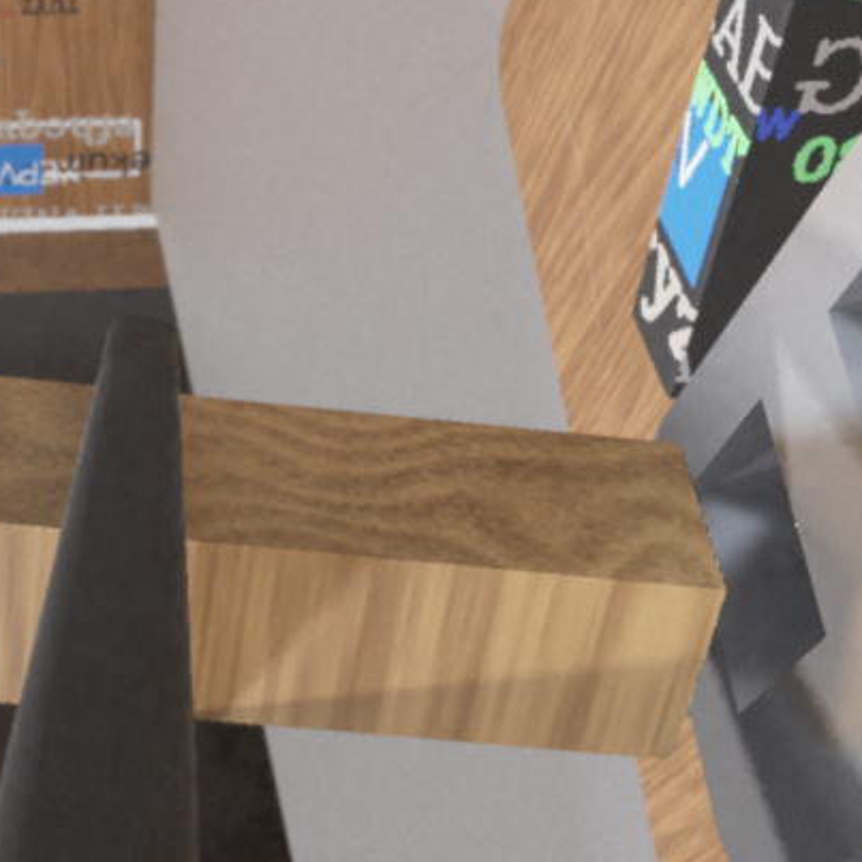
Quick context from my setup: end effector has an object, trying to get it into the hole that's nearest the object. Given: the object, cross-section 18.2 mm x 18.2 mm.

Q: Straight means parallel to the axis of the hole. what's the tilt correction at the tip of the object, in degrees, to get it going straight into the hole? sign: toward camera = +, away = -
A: -4°

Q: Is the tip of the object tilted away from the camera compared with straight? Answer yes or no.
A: no

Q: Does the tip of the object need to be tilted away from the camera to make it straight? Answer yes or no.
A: yes

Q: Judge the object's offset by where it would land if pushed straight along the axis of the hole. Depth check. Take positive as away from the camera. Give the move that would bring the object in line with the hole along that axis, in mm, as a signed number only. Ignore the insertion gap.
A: -4.5

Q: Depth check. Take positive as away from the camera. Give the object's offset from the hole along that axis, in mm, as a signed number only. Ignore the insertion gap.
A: +4.5

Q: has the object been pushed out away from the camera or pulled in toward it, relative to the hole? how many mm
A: pushed out away from the camera, 4.5 mm

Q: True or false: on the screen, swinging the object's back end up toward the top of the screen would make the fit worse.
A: True

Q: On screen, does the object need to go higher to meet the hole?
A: Yes

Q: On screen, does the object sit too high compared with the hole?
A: No

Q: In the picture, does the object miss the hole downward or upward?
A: It misses downward in the picture.
